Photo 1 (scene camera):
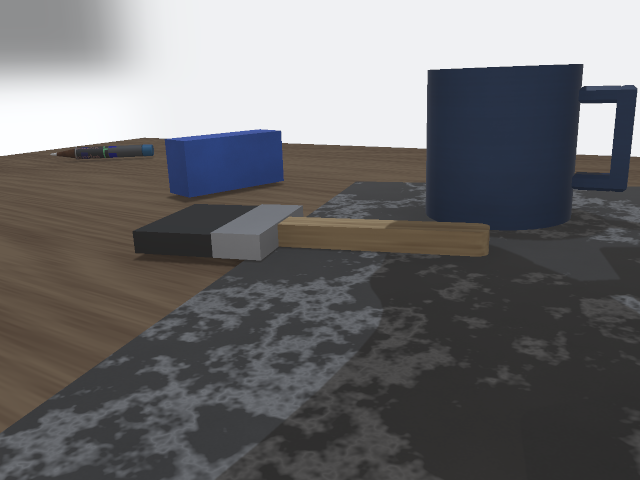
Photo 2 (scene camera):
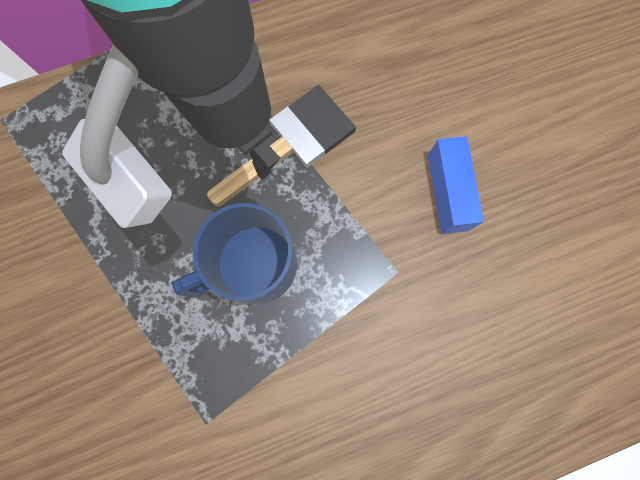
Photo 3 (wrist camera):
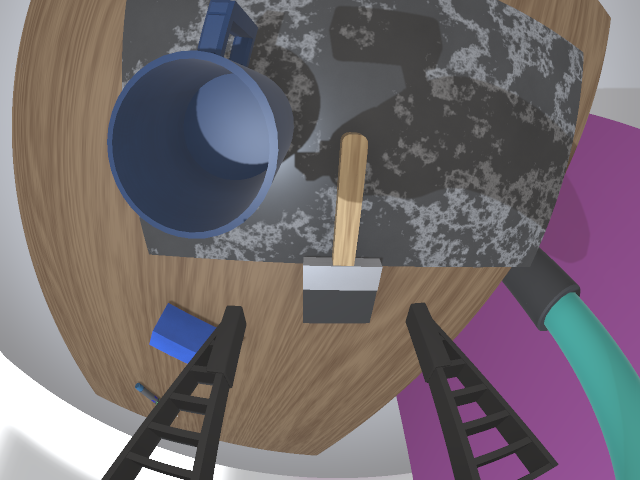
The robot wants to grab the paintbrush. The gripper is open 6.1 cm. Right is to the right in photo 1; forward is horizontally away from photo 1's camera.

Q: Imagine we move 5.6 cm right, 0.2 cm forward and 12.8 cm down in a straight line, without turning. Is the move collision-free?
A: No
